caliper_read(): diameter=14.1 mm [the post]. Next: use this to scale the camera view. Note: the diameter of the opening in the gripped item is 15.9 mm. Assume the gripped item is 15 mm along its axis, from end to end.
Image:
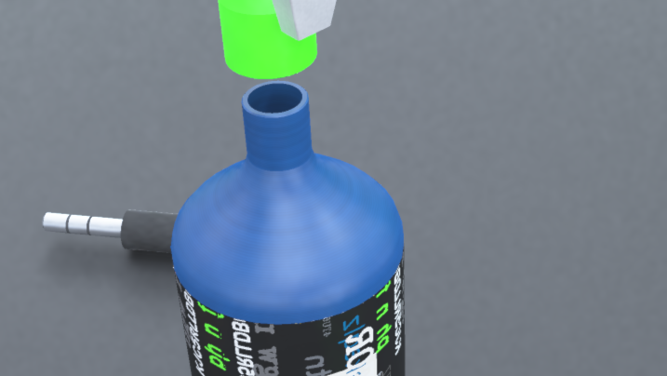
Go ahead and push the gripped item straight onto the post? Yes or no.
Yes. It's lined up and straight, so guide it straight on.
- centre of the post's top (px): [274, 97]
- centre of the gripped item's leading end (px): [271, 55]
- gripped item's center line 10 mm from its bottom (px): [267, 12]
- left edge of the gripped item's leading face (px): [225, 59]
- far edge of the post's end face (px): [273, 80]
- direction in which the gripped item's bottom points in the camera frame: [0.07, 0.78, 0.62]
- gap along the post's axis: 1.01 cm
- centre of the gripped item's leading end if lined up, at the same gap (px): [271, 56]
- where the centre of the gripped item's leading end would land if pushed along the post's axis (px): [274, 97]
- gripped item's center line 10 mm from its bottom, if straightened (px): [267, 12]
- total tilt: 0.3 deg
